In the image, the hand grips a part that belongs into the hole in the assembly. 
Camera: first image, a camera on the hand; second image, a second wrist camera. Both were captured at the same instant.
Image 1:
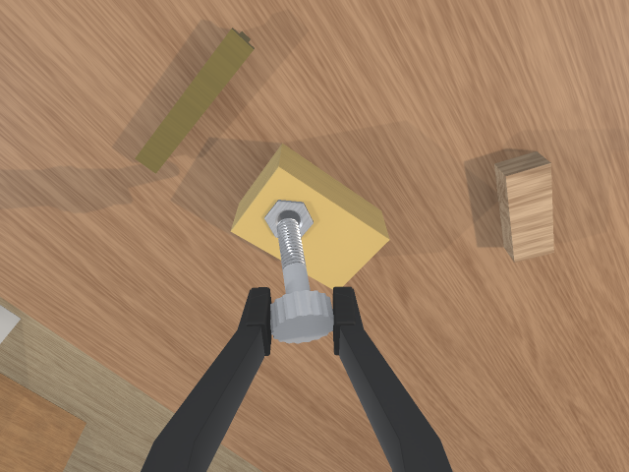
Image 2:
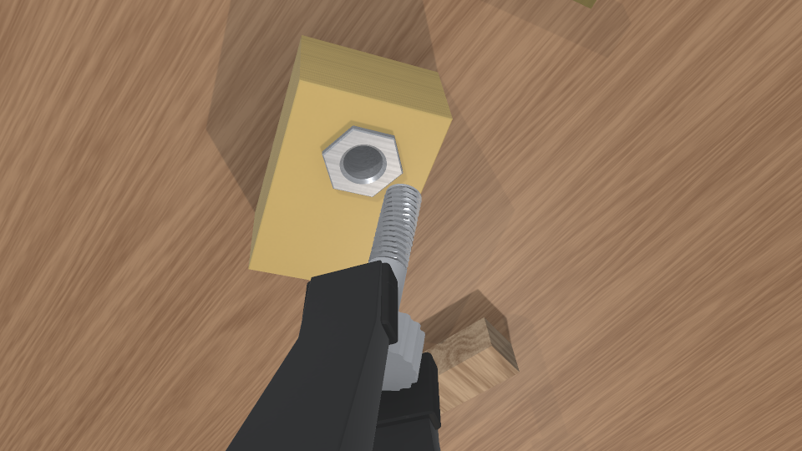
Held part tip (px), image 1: [287, 224]
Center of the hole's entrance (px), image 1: [289, 221]
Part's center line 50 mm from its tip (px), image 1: [303, 328]
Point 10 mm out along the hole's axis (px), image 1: [288, 232]
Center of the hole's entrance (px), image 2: [363, 164]
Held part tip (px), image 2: [403, 195]
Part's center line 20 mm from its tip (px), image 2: [389, 256]
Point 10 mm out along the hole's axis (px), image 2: [365, 184]
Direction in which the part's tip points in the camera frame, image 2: [0.18, -0.77, 0.61]
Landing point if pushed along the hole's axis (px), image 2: [397, 155]
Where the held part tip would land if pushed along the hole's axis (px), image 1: [289, 203]
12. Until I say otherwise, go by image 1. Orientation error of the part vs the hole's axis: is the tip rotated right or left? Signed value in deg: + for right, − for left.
-11
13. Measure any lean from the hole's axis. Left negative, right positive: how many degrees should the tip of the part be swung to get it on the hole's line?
11°
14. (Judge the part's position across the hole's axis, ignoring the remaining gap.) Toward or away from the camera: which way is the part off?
Toward the camera
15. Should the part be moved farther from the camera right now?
Yes
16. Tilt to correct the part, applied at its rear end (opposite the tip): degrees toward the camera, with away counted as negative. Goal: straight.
18°
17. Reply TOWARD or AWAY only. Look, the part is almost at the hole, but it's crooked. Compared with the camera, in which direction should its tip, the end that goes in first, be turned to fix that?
AWAY
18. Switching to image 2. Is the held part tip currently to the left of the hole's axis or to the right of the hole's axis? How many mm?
Right, 10.0 mm
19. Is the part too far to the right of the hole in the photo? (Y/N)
Y
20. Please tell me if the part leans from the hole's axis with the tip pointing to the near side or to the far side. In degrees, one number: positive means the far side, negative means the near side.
-13
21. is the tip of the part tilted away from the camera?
no
